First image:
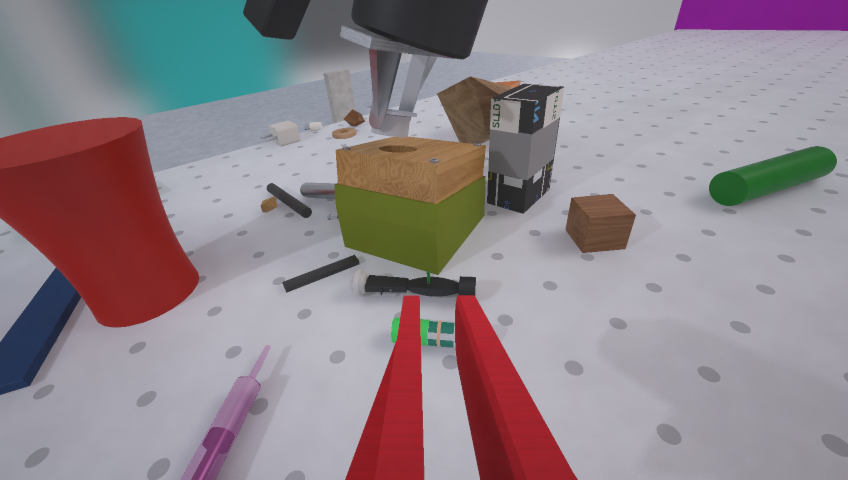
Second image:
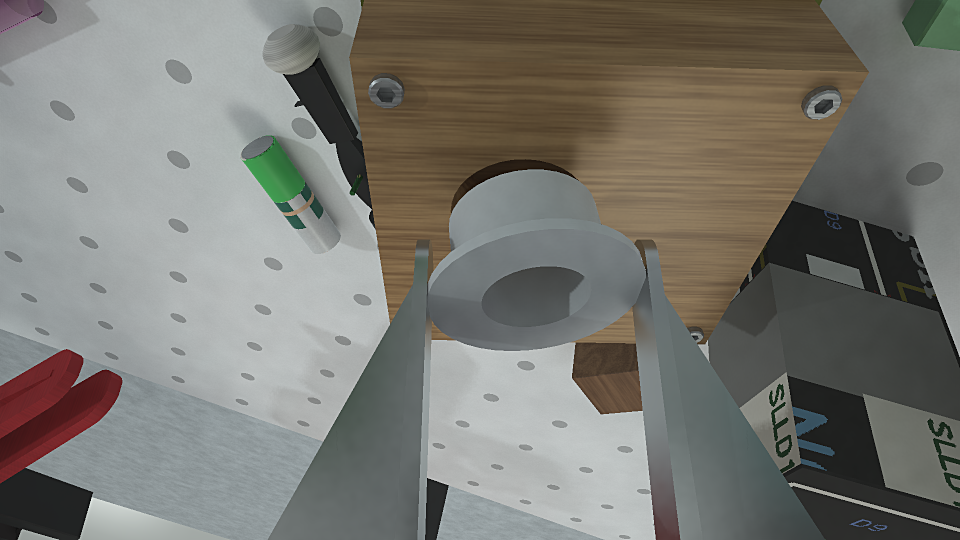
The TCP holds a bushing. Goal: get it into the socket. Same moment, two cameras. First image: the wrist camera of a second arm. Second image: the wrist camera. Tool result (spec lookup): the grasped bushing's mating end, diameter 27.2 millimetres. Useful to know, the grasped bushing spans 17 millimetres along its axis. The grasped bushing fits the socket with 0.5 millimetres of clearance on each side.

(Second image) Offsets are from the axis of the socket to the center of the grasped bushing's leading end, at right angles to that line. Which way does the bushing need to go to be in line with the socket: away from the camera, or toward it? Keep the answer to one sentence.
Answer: It needs to go away from the camera.

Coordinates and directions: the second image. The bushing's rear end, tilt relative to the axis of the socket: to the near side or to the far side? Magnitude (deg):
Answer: 5 degrees to the far side

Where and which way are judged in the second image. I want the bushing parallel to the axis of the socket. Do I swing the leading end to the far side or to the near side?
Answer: far side
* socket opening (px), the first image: [398, 148]
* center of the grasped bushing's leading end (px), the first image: [389, 134]
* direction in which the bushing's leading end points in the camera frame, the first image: [-0.13, 0.92, 0.36]
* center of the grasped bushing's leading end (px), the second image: [522, 222]
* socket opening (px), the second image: [519, 213]
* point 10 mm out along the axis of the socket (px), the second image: [521, 249]
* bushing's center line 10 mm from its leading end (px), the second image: [530, 266]
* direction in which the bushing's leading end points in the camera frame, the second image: [-0.10, -0.81, 0.58]
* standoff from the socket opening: 9.7 mm
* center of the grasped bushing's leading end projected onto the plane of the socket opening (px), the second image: [520, 186]
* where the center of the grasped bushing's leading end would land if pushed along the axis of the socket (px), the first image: [389, 147]

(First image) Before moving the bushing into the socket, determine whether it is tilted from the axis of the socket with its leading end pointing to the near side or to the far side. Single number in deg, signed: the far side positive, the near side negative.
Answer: -3

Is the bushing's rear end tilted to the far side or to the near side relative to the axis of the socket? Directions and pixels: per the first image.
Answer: far side

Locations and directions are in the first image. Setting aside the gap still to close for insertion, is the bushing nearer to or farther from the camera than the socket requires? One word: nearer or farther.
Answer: farther

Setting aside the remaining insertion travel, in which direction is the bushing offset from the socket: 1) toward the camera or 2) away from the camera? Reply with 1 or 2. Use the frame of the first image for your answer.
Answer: 2
